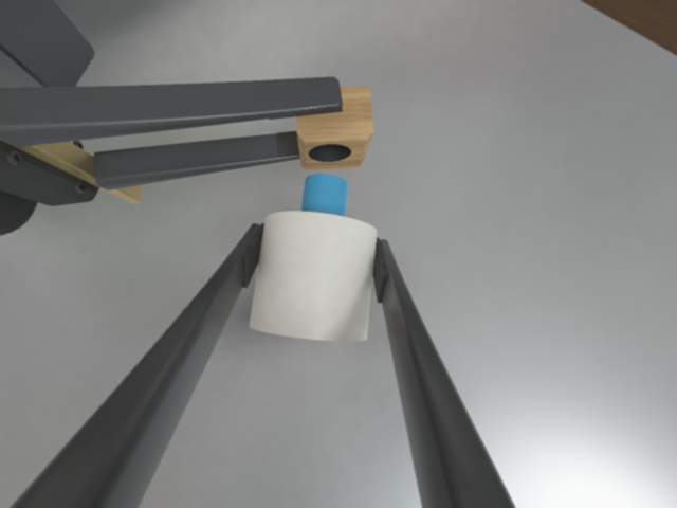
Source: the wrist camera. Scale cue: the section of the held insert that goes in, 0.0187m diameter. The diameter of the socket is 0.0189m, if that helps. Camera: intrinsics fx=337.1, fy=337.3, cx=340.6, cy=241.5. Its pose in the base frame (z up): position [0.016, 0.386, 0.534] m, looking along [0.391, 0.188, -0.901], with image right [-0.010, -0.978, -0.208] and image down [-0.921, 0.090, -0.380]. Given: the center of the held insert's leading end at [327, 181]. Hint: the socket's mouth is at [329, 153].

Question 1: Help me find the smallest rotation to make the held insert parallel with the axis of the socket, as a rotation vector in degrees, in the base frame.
[-2, -3, 9]
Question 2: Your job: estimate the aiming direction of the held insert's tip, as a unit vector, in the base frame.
[0.97, -0.16, 0.20]
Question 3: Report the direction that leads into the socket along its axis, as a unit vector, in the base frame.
[0.97, 0.00, 0.25]
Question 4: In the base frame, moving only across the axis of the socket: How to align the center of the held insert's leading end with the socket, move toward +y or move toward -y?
-y
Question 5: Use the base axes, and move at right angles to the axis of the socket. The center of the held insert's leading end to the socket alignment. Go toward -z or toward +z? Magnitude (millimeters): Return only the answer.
2.6 mm -z
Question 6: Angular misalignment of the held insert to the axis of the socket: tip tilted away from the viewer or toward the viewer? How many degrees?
1° away
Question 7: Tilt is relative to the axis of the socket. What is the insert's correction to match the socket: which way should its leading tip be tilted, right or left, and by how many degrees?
Left, 10 degrees
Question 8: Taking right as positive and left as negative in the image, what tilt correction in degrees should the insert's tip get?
-10°
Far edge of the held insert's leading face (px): [327, 188]
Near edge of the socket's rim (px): [329, 143]
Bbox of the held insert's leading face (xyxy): [306, 173, 348, 188]
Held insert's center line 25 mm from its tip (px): [319, 240]
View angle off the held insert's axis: 71°
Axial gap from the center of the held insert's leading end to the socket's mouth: 13.4 mm
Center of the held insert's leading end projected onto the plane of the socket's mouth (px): [325, 151]
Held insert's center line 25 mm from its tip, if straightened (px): [330, 240]
